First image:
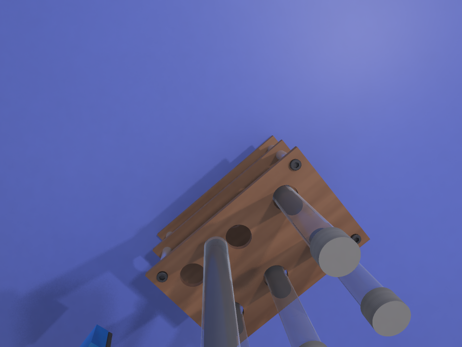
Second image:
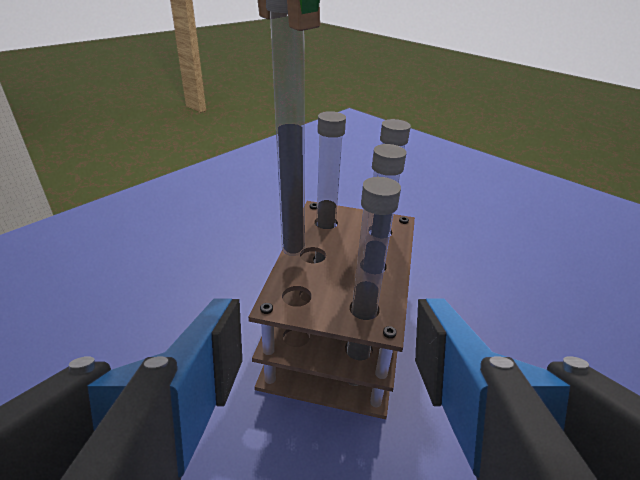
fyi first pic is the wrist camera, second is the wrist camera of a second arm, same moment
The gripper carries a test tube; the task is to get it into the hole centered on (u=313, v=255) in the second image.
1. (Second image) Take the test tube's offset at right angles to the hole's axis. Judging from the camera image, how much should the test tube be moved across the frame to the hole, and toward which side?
9 mm toward the right
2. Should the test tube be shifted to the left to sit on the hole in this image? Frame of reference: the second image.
No
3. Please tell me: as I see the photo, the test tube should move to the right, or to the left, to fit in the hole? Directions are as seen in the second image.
To the right
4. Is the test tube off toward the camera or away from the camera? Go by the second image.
toward the camera
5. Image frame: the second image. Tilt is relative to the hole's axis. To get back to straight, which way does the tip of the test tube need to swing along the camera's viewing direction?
Toward the camera
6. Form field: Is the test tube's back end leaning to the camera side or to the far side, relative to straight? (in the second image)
The back end leans 2° to the camera side.
